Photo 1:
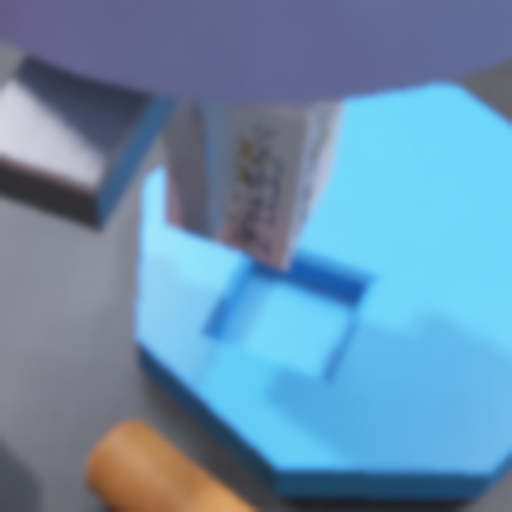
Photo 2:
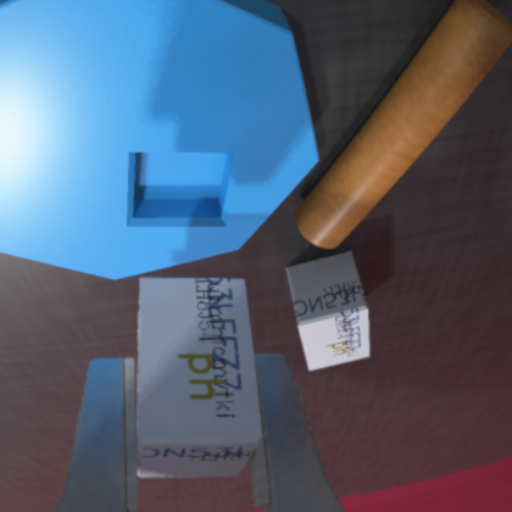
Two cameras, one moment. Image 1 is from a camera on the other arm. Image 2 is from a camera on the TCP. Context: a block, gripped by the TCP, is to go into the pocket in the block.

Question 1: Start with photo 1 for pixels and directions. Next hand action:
Swing the block's tail end 3° left, pivoting on its tip. Shift the block 7.1 mm right and 2.3 mm towards the camera. Then push it straight in.
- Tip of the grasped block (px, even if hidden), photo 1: (247, 203)
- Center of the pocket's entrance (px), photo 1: (291, 305)
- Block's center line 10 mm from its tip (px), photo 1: (253, 154)
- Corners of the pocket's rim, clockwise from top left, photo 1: (258, 239), (370, 279), (325, 375), (210, 331)
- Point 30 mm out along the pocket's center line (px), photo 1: (304, 174)
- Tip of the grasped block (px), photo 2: (187, 304)
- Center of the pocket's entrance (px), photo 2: (181, 191)
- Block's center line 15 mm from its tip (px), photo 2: (191, 380)
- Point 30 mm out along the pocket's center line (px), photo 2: (195, 331)
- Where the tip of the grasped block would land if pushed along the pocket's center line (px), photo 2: (179, 217)
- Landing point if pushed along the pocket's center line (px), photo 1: (243, 289)
